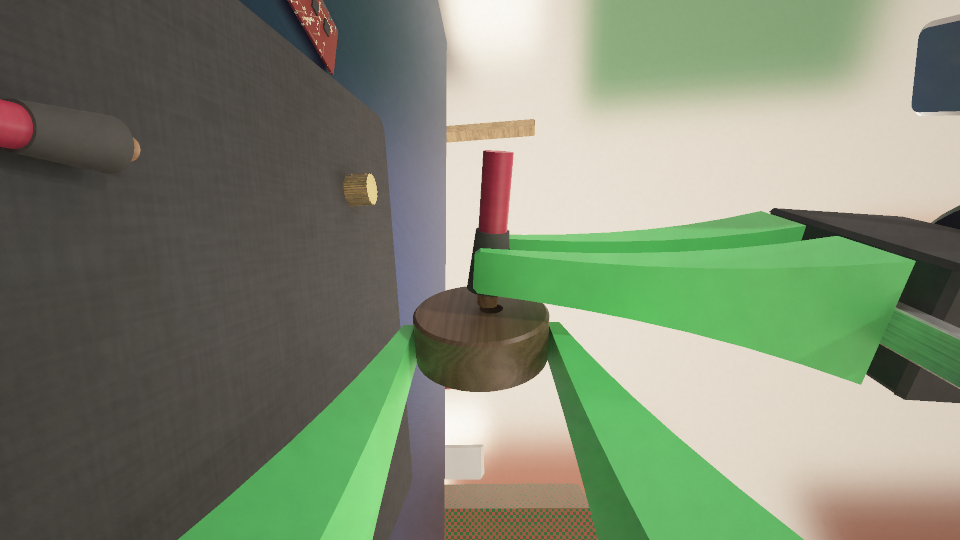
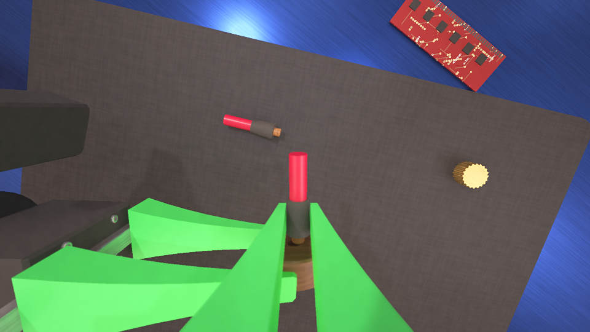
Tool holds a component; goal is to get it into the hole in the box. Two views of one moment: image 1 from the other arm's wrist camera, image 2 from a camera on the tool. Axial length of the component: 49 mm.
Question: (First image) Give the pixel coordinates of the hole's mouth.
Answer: (491, 308)

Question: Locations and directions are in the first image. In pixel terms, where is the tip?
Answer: (487, 304)

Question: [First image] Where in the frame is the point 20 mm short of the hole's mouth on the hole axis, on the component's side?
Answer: (490, 250)

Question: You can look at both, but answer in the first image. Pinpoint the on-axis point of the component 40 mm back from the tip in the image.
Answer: (496, 183)

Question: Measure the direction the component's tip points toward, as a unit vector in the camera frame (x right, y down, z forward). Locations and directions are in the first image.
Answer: [-0.06, 0.94, 0.34]

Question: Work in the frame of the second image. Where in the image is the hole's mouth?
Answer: (294, 242)

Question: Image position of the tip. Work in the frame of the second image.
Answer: (298, 240)

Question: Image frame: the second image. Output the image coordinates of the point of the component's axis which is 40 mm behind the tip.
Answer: (298, 171)

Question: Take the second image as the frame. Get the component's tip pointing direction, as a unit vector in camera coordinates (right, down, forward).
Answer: [0.00, 0.96, 0.29]

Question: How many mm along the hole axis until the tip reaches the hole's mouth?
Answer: 0.6 mm

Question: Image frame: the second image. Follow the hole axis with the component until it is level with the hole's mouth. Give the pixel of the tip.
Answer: (298, 241)

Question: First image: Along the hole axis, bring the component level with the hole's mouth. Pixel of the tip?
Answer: (487, 305)

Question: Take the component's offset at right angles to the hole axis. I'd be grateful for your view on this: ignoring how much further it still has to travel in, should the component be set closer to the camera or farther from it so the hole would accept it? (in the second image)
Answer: closer

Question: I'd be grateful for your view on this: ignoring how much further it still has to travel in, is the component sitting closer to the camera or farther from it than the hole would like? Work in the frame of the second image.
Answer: farther

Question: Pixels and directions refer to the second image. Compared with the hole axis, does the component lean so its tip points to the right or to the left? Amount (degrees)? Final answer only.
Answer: Left, 1 degree

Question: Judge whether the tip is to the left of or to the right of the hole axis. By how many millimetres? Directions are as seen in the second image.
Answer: Right, 2.2 mm

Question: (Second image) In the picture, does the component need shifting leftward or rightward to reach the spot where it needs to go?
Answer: It needs shifting leftward.

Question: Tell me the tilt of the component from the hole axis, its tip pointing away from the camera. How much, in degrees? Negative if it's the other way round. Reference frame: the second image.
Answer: 5

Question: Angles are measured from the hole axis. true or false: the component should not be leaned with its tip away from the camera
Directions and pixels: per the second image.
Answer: true
